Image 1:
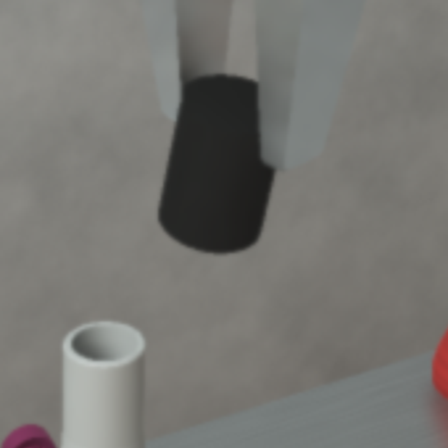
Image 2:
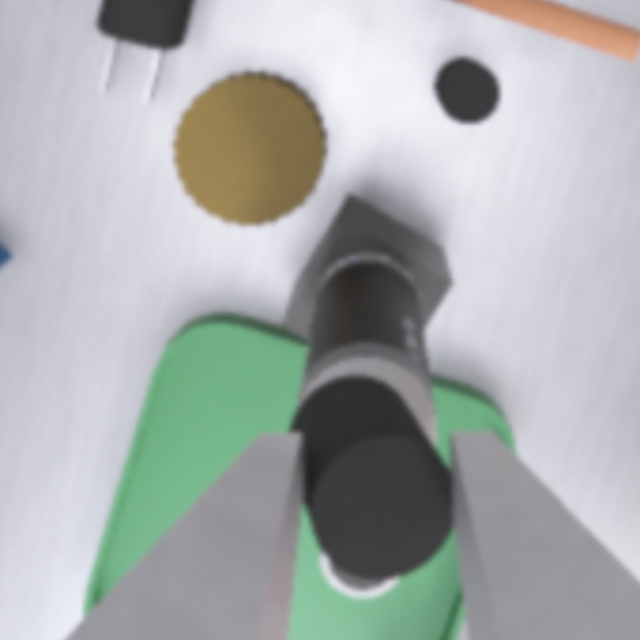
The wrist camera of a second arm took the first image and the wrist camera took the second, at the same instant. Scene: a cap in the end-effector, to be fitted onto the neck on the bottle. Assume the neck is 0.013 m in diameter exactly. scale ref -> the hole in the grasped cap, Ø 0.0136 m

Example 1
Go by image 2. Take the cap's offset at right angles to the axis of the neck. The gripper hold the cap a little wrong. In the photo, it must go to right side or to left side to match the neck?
Right side
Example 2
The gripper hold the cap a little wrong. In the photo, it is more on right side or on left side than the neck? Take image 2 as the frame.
Left side
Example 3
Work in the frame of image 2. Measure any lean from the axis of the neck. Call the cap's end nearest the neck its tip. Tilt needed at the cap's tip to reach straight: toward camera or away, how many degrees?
Toward, 2°
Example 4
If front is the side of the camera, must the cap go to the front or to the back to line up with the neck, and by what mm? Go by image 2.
To the back, 24 mm.
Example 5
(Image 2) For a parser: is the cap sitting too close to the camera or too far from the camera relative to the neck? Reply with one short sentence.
It is too close to the camera.
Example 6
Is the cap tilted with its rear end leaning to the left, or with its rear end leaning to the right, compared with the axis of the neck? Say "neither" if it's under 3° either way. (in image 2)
right
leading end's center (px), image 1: (209, 222)
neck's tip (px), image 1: (104, 342)
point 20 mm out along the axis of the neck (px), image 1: (106, 230)
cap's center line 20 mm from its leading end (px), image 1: (231, 120)
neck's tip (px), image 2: (363, 557)
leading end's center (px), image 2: (351, 436)
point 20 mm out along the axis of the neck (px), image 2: (362, 632)
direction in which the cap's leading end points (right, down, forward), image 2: [-0.19, -0.10, 0.98]
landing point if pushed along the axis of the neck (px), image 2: (353, 403)
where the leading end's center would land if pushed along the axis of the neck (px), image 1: (207, 287)
